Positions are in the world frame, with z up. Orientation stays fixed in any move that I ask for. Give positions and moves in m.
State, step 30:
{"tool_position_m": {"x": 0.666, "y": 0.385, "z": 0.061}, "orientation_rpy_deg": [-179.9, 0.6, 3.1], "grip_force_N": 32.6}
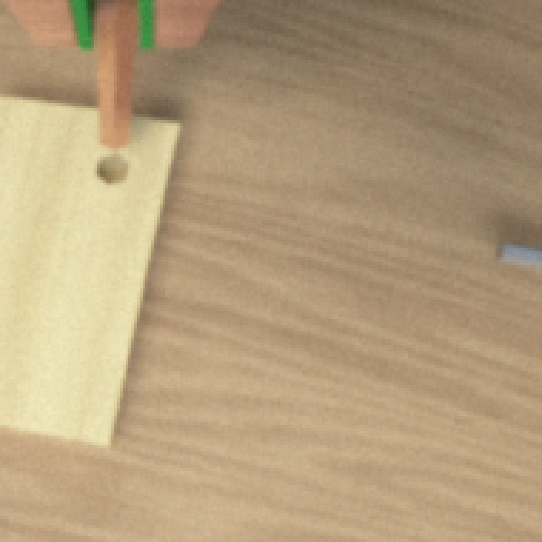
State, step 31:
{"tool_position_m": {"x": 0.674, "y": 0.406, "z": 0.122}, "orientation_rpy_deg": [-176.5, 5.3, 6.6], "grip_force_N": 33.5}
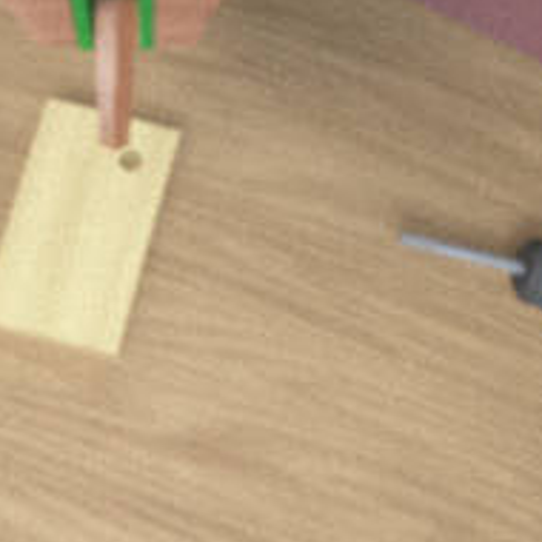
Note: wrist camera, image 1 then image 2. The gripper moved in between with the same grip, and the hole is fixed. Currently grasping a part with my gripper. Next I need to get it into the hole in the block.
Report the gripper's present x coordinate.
0.674 m

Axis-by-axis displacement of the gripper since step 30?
{"x": 0.008, "y": 0.021, "z": 0.061}
